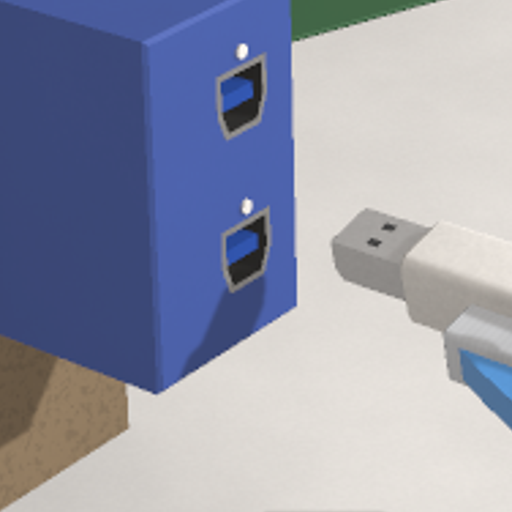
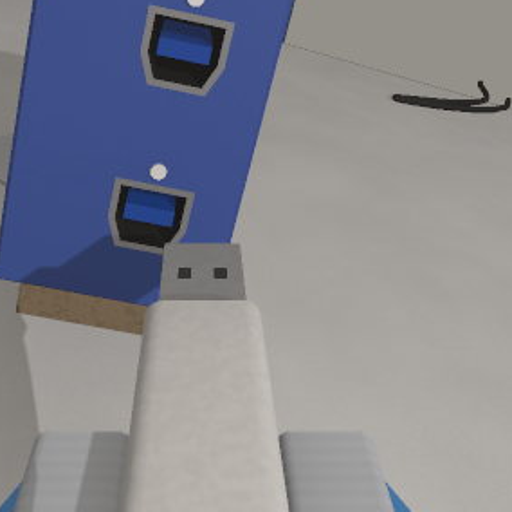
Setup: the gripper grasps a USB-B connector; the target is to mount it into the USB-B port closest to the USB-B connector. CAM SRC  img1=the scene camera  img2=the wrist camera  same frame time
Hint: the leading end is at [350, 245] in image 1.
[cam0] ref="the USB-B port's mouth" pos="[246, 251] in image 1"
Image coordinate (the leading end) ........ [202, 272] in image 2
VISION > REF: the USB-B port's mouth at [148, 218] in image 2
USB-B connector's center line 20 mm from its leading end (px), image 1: [475, 287]
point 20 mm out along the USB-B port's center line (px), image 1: [367, 292]
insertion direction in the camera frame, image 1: [-0.80, -0.22, 0.55]
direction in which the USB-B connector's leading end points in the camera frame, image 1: [-0.80, -0.22, 0.55]
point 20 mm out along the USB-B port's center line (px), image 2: [131, 320]
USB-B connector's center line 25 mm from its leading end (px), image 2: [203, 478]
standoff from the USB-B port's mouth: 12.3 mm
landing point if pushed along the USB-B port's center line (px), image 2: [202, 216]
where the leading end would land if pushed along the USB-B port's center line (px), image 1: [277, 221]
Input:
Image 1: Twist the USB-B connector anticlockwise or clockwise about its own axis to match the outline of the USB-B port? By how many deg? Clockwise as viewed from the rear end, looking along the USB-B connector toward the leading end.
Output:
clockwise, 12 degrees
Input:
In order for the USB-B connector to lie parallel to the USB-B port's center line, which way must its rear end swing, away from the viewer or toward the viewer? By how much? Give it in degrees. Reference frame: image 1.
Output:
0 degrees
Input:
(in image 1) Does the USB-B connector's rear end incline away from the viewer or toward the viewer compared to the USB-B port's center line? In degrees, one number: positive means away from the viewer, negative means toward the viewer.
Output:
0
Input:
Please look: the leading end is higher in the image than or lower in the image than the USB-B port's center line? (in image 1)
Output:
higher
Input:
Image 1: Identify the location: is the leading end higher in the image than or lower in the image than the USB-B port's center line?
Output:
higher
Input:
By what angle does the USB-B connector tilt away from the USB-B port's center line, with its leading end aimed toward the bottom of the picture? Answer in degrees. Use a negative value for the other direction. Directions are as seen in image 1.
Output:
0
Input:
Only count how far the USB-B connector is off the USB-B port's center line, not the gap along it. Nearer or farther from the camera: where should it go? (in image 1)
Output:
nearer
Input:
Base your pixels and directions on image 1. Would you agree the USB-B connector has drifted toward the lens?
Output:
No
